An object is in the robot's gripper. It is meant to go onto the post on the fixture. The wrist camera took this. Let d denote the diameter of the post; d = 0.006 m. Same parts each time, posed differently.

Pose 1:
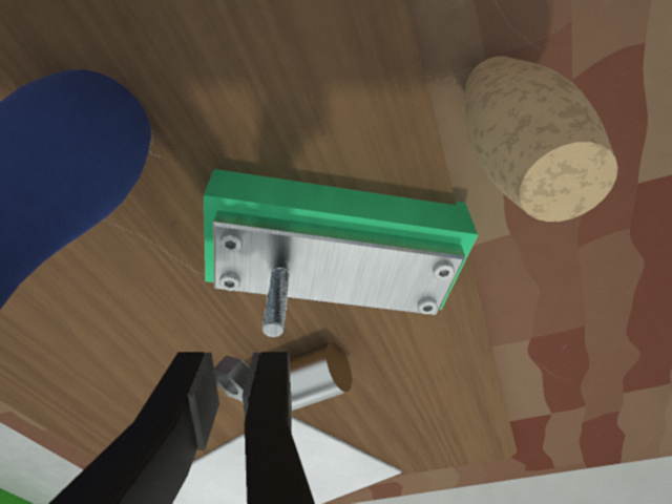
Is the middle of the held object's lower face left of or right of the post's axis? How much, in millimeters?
left, 6.3 mm

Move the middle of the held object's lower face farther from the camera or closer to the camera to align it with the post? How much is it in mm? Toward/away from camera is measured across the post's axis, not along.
farther, 0.1 mm

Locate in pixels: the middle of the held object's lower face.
(241, 370)

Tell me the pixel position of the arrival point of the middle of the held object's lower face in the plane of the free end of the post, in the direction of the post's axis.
(250, 327)

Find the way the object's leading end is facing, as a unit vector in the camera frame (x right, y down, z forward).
[0.52, -0.55, 0.65]

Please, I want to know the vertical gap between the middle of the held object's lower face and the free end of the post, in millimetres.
13.9 mm

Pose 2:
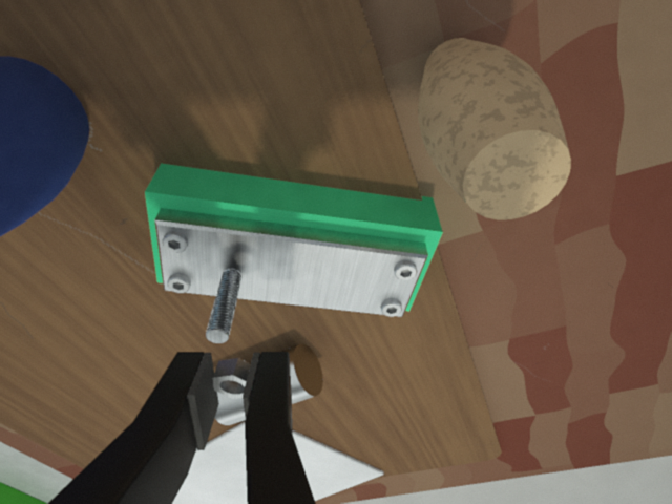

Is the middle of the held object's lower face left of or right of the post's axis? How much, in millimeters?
right, 6.9 mm

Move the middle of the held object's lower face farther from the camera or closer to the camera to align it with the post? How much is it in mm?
closer, 1.9 mm

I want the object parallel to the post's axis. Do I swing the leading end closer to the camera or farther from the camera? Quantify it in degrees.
farther, 2°

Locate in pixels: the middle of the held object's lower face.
(238, 369)

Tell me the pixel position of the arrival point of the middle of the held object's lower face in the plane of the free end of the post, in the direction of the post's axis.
(242, 345)

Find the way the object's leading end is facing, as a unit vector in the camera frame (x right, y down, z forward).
[0.10, -0.66, 0.74]

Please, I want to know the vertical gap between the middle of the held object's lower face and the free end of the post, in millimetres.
7.2 mm
